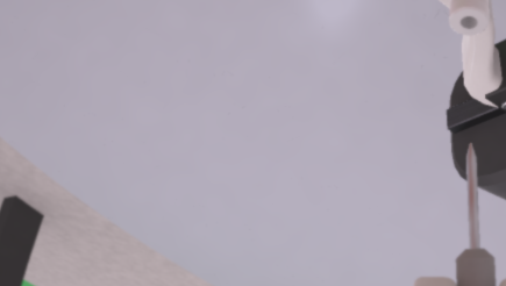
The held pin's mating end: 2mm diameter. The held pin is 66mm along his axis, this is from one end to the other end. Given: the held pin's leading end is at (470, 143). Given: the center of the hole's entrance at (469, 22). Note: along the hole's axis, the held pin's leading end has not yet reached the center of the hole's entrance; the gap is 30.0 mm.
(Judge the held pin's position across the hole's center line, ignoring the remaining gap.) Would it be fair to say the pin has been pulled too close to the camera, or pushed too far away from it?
pushed

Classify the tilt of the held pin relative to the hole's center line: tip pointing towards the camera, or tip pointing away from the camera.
Towards

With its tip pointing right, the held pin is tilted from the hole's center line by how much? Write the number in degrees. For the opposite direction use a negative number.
-3

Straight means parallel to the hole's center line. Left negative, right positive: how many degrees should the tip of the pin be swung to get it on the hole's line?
3°

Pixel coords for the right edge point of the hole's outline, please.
(477, 22)

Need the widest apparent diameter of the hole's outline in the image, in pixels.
18

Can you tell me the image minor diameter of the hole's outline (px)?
13

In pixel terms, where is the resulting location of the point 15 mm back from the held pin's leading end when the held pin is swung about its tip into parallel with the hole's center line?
(469, 213)
